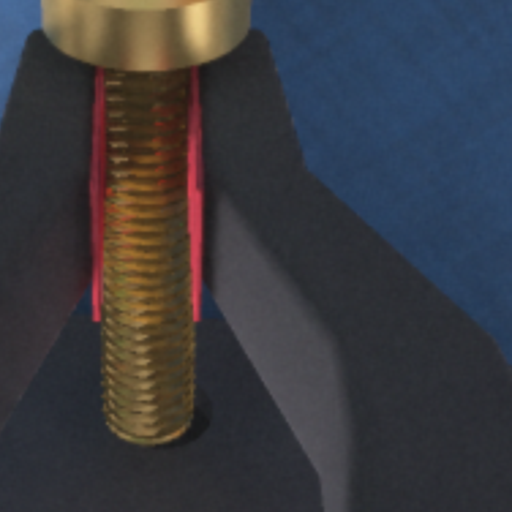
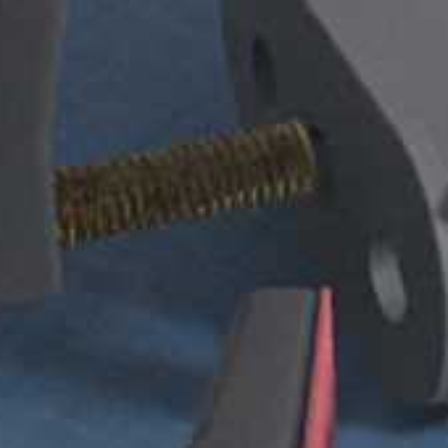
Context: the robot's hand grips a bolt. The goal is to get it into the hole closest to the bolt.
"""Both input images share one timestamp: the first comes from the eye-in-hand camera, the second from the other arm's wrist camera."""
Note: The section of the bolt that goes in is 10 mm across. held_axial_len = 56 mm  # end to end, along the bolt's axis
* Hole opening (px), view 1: [162, 410]
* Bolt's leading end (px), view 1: [148, 414]
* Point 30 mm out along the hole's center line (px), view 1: [164, 195]
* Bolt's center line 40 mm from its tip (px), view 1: [146, 101]
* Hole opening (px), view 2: [321, 169]
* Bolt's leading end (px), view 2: [304, 157]
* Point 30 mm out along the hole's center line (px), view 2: [79, 214]
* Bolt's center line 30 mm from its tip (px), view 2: [58, 209]
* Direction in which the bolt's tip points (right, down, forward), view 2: [0.92, -0.23, 0.31]
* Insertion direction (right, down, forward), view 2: [0.92, -0.21, 0.33]
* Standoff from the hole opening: 3 mm
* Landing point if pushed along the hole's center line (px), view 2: [325, 154]
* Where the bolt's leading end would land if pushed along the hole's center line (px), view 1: [148, 431]
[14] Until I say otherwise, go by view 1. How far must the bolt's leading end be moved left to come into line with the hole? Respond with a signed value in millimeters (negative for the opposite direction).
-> -2
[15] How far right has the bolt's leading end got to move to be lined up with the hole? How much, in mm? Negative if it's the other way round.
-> 2
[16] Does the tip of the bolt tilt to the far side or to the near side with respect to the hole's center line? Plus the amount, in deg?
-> Near side, 1.7°
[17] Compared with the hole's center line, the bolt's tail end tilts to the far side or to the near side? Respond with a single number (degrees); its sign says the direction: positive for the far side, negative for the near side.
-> 1.7
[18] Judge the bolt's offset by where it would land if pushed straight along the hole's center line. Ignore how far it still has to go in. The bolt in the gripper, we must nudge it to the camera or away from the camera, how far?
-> Away from the camera, 3 mm.
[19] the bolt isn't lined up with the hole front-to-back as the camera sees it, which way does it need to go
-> back, away from the camera
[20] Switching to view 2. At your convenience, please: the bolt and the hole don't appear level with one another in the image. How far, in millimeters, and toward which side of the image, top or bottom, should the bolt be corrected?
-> Toward the bottom, 2 mm
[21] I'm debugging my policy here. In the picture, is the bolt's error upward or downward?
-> Upward
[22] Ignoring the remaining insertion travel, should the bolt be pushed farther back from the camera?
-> Yes.
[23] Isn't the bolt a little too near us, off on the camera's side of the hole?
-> Yes
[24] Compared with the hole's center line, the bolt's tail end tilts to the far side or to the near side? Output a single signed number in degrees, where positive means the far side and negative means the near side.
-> 0.8
